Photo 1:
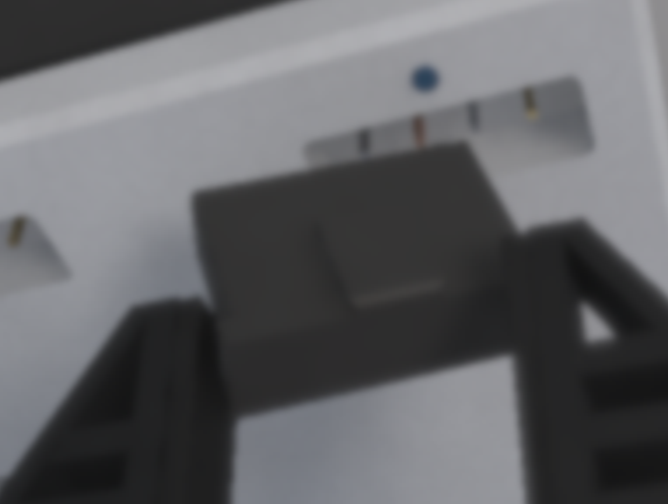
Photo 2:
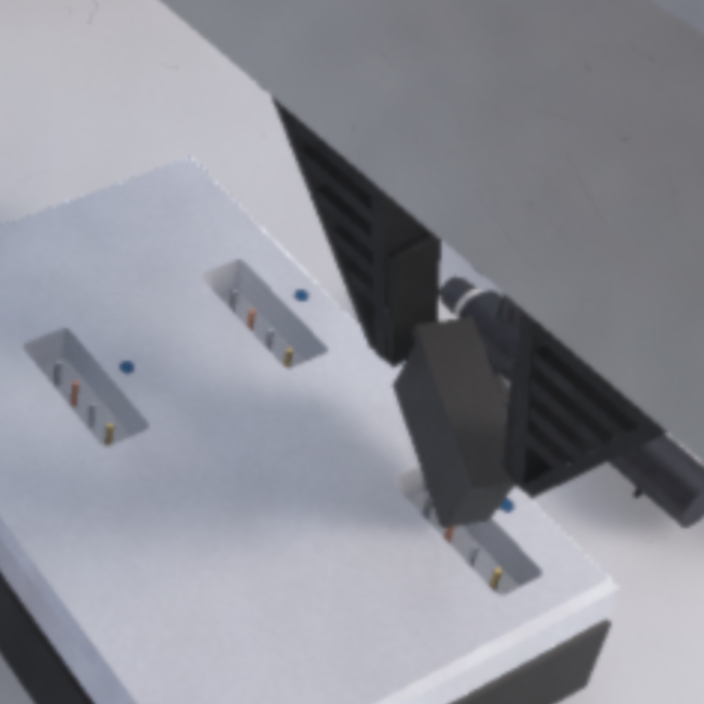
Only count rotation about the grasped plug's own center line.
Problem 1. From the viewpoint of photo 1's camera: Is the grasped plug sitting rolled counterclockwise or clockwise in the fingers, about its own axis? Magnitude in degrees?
19° clockwise

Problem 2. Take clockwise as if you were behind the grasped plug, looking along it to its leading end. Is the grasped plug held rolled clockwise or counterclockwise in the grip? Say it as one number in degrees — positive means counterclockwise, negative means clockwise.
-19

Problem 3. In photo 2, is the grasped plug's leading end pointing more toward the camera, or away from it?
away
